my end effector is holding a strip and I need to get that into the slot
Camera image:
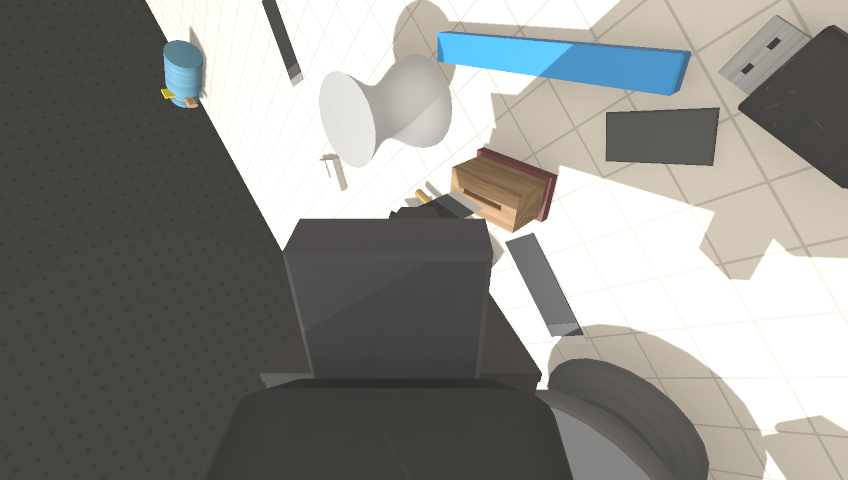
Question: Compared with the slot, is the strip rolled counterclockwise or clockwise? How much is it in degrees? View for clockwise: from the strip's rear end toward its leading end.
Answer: 3 degrees counterclockwise
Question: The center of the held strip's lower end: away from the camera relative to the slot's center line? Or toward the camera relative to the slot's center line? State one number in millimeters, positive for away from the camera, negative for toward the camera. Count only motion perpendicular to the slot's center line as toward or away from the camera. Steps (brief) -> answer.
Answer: Leading end at [468, 199], slot at [481, 199]
Gap along the axis ≈ 3.7 mm
Pushed straight in, it lands at [474, 196]
Its miss has a component of 4.5 px away from the camera
Scale that way ≈ 1.92 px/mm
Offset = 4.5 / 1.92 = 2.3 mm
Answer: 2.3
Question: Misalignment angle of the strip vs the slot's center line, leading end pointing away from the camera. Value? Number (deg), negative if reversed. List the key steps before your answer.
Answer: If it were straight, the strip would be seen about 46° from end-on
It's seen about 60° from end-on
Its rear end leans 60 - 46 = 14° away from the camera, so its leading end points toward the camera
Answer: -14
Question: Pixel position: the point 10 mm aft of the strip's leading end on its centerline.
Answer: [446, 209]
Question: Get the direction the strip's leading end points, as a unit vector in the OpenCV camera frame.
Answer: [0.84, -0.40, 0.38]
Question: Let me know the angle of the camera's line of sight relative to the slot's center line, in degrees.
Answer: 44
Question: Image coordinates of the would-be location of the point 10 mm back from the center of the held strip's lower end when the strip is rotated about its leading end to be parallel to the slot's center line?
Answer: [450, 208]
